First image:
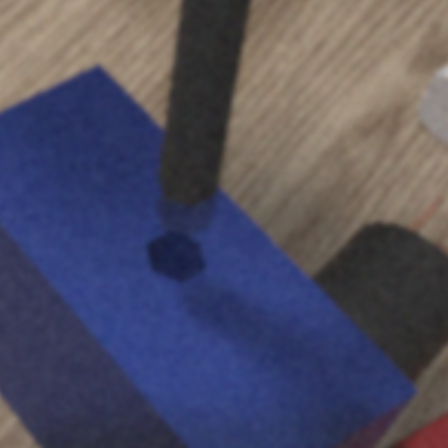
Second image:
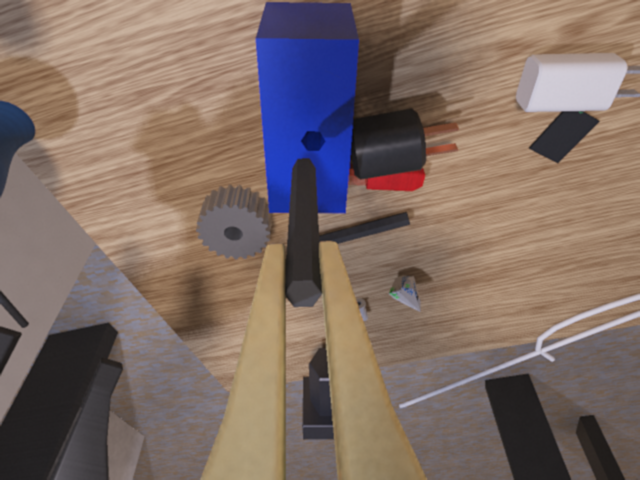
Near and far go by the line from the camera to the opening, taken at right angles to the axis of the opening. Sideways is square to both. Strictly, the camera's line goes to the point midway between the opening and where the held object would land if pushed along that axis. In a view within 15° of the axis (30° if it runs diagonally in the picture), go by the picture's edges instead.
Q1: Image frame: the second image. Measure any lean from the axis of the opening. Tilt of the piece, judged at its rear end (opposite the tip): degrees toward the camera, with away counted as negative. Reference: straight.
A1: 11°
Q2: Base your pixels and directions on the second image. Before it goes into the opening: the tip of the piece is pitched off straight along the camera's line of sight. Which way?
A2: Away from the lens
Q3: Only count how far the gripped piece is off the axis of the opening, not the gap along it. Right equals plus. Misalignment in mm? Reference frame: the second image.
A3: -4 mm
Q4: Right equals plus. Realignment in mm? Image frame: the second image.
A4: 4 mm
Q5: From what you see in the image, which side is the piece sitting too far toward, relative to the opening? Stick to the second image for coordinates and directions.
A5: The left
